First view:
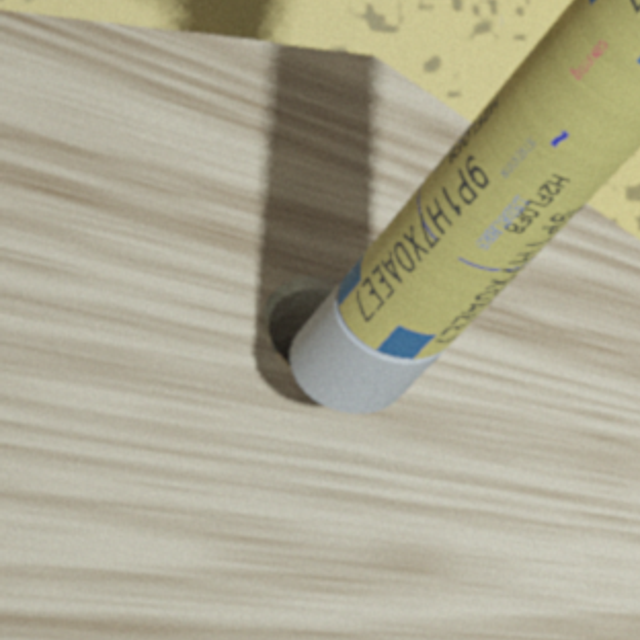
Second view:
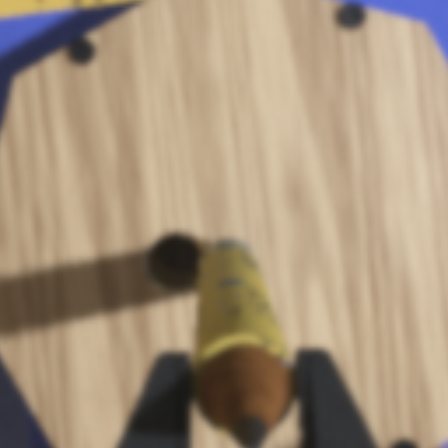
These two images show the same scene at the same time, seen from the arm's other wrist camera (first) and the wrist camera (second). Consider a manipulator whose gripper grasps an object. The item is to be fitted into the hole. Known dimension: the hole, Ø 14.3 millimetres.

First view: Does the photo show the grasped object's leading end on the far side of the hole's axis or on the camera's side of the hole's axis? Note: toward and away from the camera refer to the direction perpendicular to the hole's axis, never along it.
Camera's side
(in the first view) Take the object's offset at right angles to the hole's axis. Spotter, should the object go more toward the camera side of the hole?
No
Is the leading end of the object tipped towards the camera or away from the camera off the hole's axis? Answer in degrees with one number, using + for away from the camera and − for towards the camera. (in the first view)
+1
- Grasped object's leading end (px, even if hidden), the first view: (348, 367)
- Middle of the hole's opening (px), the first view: (331, 328)
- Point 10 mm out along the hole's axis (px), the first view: (364, 289)
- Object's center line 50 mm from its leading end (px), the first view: (560, 128)
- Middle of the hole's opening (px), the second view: (175, 262)
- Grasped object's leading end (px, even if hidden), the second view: (228, 265)
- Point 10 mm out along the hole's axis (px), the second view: (172, 267)
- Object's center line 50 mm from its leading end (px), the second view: (232, 300)
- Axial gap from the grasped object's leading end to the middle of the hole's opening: 12 mm
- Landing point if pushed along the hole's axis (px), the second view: (228, 260)
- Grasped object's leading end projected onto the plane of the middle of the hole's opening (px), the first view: (308, 412)
